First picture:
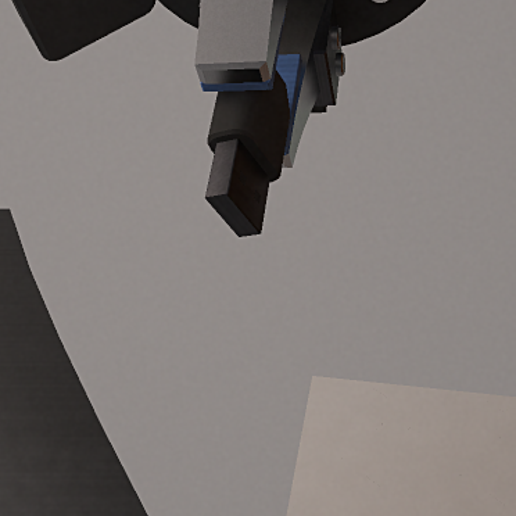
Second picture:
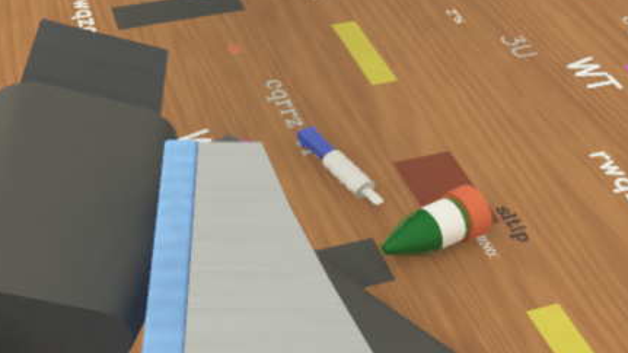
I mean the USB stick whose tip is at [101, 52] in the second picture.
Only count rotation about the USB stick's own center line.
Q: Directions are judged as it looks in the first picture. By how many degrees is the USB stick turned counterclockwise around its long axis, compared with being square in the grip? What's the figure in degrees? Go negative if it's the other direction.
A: 17
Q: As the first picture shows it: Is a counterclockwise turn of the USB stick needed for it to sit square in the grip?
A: No
